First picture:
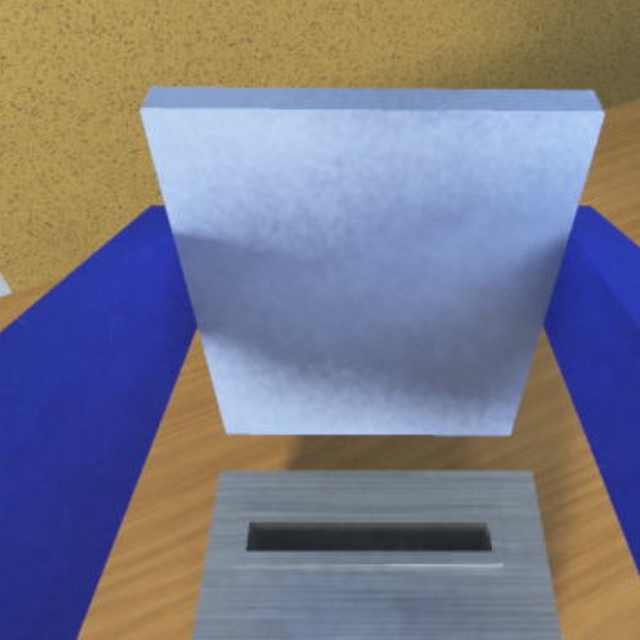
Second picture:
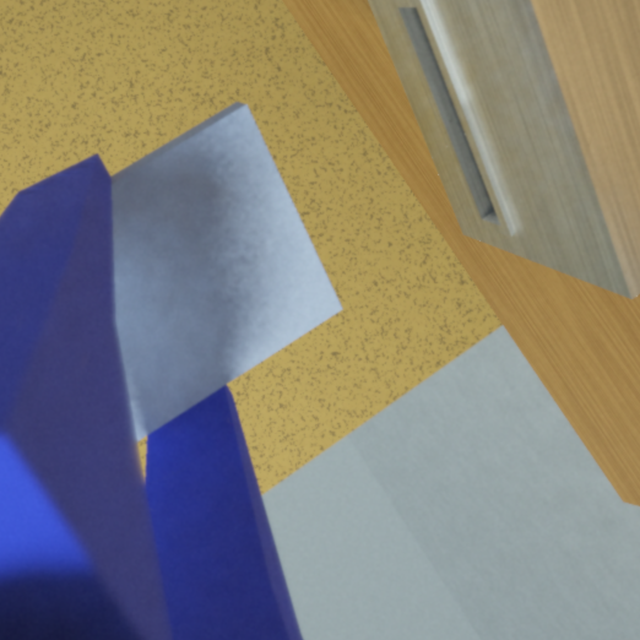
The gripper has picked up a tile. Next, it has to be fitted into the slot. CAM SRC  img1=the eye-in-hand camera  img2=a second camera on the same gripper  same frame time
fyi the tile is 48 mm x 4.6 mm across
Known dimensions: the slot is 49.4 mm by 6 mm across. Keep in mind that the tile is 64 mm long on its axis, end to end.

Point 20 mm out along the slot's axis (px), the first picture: (368, 493)
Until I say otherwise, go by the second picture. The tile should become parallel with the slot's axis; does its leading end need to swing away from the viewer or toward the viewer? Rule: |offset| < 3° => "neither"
neither
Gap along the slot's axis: 35.4 mm
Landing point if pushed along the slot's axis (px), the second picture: (434, 116)
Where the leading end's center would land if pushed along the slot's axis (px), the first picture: (368, 509)
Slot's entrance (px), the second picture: (451, 120)
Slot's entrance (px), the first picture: (369, 536)
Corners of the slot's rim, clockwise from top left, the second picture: (397, 7), (416, 7), (501, 225), (481, 219)
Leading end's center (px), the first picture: (368, 423)
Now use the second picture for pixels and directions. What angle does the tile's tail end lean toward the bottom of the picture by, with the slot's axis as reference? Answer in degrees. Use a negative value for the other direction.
-1
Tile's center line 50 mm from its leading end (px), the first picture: (371, 202)
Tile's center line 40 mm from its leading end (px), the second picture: (118, 316)
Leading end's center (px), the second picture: (292, 208)
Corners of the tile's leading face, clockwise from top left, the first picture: (230, 410), (506, 412), (510, 435), (226, 434)
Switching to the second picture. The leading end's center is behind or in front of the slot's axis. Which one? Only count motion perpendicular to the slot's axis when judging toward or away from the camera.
Behind
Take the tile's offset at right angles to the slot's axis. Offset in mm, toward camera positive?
-5.0 mm
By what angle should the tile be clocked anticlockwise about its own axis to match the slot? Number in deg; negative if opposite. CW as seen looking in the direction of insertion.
0
